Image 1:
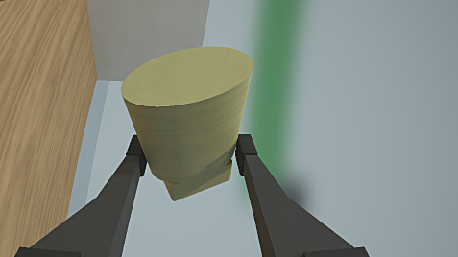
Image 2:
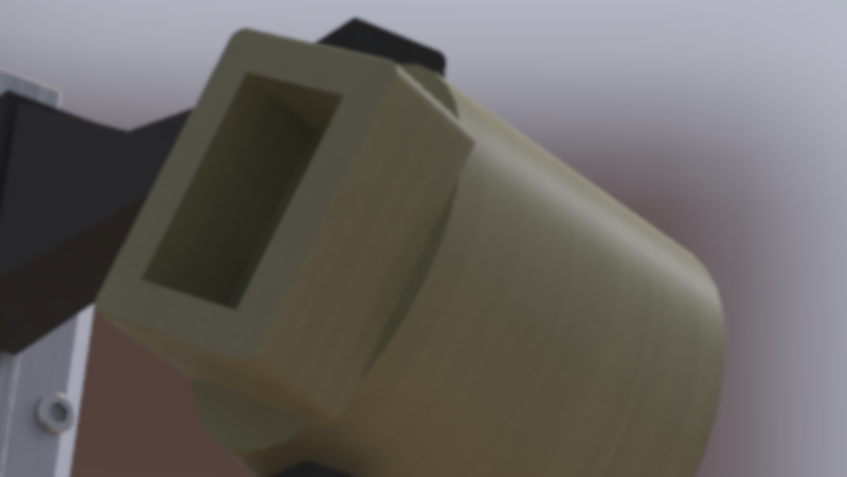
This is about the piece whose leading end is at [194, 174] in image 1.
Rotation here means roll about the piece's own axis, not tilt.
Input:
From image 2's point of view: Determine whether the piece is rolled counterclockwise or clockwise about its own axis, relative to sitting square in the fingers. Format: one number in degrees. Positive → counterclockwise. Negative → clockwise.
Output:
-23
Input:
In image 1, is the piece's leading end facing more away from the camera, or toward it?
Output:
Away
